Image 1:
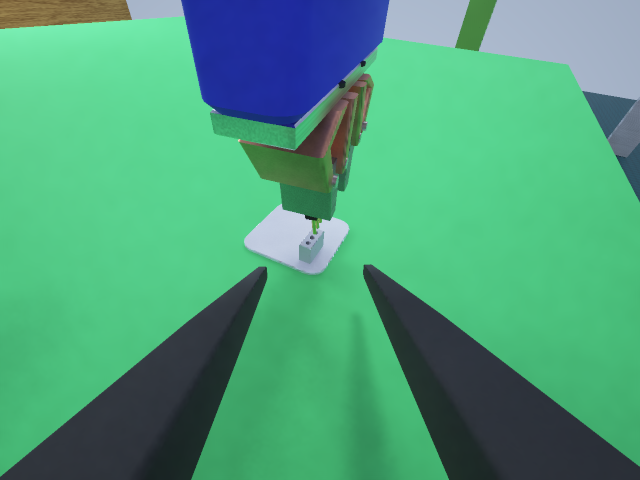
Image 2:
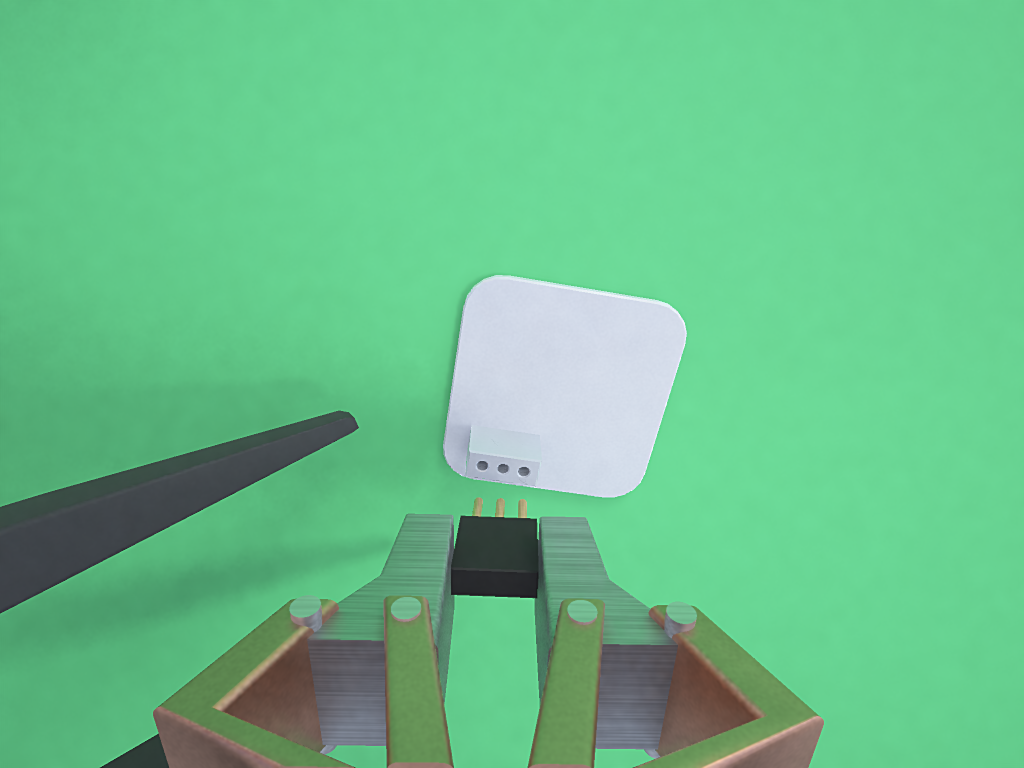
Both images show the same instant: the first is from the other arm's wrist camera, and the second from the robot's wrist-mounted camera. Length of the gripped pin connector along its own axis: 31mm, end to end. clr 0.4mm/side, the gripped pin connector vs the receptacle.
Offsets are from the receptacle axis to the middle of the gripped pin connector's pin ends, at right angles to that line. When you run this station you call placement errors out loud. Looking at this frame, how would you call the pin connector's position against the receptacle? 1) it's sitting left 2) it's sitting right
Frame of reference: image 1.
2
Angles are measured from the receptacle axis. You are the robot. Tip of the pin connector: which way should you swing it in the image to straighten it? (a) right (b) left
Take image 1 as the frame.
b
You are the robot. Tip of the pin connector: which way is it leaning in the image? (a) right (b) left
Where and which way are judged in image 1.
a
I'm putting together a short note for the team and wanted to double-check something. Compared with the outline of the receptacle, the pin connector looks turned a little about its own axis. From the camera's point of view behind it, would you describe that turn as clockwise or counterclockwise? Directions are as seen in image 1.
Counterclockwise
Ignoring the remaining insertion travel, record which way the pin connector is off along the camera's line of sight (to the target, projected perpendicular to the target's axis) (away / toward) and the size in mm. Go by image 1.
Toward, 1.3 mm
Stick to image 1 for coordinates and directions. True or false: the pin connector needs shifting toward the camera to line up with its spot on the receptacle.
False
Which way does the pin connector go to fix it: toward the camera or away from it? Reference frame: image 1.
Away from the camera, 1.3 mm.
